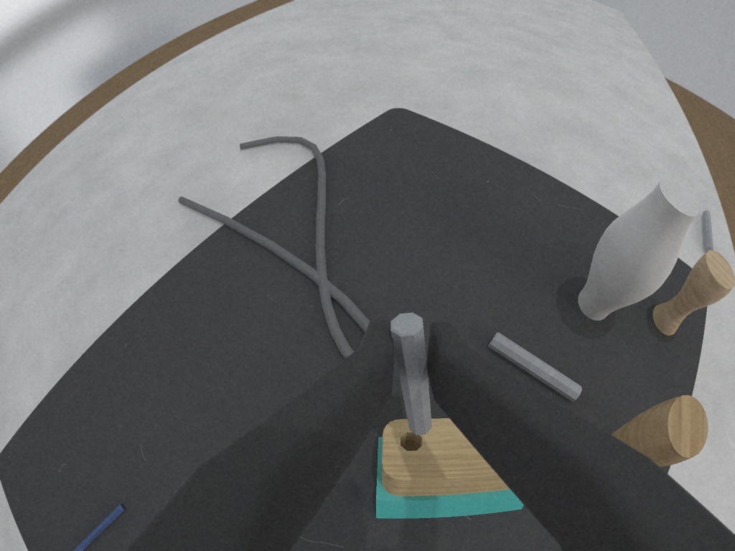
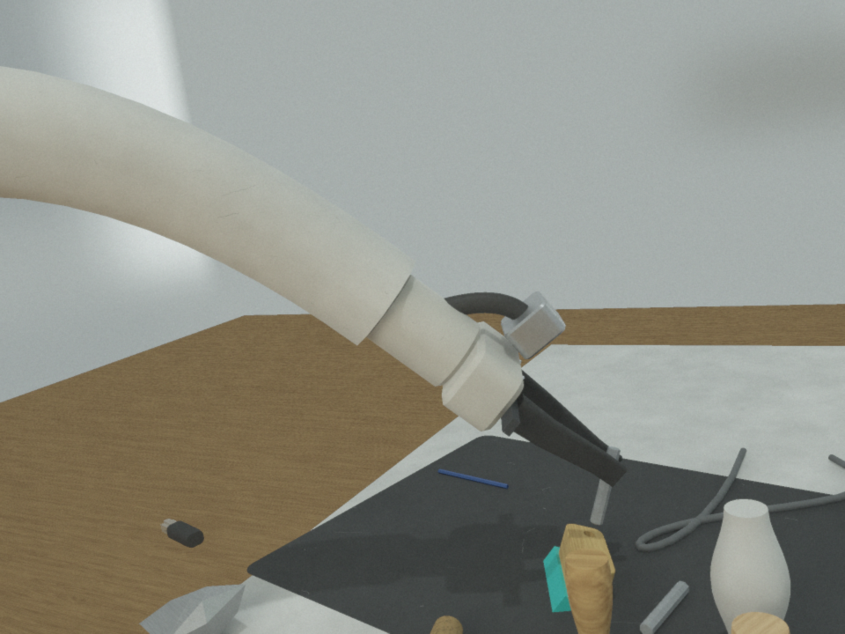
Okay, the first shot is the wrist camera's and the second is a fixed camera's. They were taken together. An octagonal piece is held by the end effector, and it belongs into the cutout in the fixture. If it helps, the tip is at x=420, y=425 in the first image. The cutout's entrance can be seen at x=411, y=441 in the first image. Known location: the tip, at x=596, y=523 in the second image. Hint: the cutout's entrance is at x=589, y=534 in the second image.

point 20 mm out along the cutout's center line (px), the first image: x=415, y=415
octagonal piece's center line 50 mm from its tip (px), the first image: x=407, y=332
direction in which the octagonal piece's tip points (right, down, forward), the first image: [0.17, 0.80, 0.58]
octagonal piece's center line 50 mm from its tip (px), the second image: x=613, y=452
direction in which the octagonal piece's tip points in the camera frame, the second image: [-0.22, 0.97, 0.07]
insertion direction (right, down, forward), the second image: [-0.21, 0.95, 0.22]
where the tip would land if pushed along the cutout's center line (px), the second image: x=592, y=536
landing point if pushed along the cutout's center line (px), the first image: x=418, y=438
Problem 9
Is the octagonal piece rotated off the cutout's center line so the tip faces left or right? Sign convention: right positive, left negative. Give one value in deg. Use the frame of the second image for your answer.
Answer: 2
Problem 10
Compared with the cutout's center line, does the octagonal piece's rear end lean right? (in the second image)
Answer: no
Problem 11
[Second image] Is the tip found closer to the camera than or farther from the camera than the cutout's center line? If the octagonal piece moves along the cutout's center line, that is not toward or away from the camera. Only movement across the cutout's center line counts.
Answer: closer
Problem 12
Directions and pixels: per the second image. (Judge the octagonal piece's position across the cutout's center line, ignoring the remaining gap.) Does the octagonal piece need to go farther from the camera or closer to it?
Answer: Farther from the camera, by 2 mm.
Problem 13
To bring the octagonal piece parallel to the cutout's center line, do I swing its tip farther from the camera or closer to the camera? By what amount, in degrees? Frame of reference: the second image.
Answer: farther, 8°
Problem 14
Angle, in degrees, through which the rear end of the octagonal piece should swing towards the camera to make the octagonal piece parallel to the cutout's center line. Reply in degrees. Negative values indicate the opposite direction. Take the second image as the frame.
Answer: 8
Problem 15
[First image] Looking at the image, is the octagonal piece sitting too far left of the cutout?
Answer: No
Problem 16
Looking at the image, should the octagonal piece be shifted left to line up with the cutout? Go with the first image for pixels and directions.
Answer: Yes
